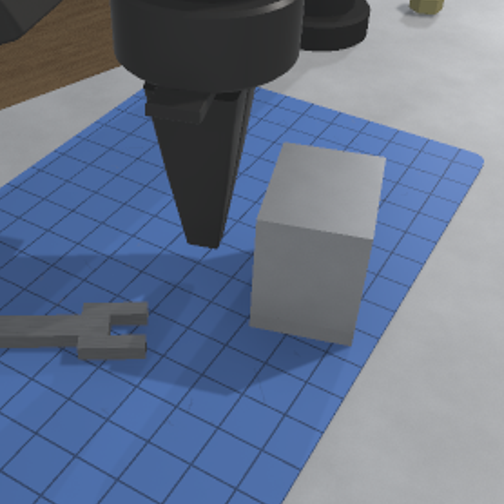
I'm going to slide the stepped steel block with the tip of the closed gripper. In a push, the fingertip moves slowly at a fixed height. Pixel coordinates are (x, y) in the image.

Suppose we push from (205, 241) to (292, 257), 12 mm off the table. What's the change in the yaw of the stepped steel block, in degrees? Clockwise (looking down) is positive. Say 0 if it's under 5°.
0
